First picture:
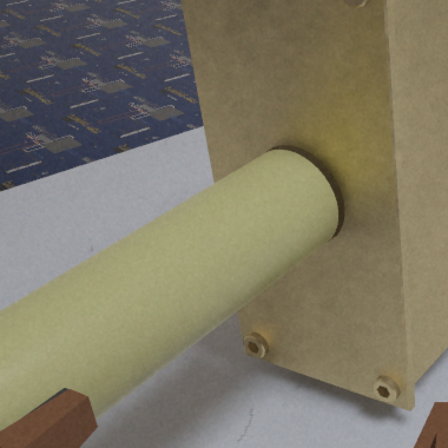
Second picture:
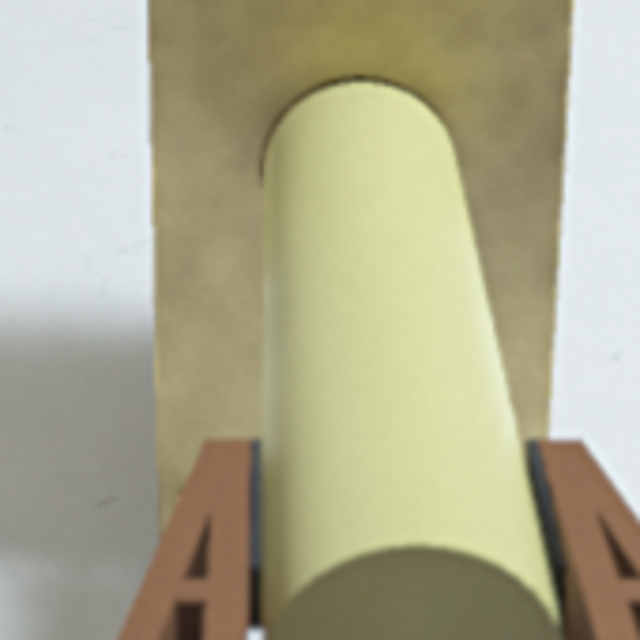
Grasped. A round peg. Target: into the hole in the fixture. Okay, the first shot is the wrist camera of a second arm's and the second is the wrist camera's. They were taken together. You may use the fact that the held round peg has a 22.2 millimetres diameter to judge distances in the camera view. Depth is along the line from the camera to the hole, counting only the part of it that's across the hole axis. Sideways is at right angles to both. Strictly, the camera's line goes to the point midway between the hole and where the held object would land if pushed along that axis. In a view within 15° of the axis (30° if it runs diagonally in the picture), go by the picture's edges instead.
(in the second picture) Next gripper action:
It's lined up and straight, so push it straight in.
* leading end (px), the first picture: (294, 199)
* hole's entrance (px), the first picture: (299, 195)
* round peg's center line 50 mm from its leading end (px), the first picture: (113, 322)
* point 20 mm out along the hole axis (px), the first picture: (237, 238)
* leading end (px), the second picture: (359, 173)
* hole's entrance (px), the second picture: (357, 168)
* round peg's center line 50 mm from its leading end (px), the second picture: (381, 374)
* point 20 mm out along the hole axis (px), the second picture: (364, 237)
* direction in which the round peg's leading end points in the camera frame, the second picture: [0.00, -0.38, 0.92]
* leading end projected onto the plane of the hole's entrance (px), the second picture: (358, 167)
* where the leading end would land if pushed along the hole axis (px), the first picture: (300, 195)
